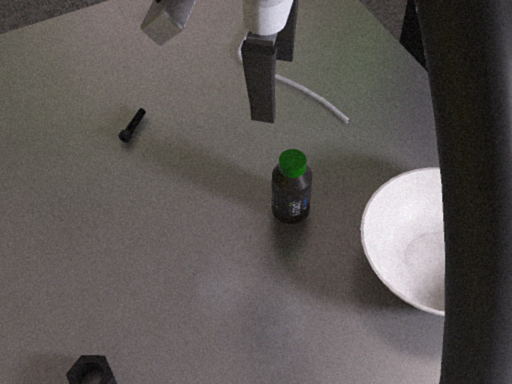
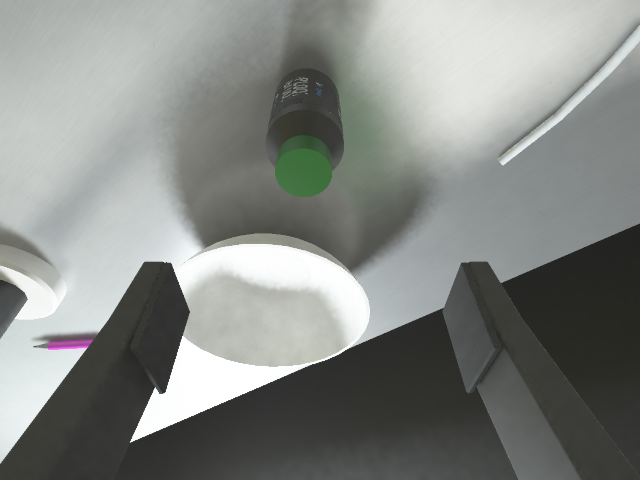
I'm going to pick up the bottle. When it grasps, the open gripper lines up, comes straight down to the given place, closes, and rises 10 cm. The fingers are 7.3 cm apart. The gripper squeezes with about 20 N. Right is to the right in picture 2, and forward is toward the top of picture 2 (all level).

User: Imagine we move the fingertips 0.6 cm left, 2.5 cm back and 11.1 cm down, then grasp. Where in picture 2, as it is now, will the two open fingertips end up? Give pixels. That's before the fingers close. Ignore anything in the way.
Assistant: (238, 156) and (374, 157)

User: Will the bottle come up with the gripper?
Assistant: Yes
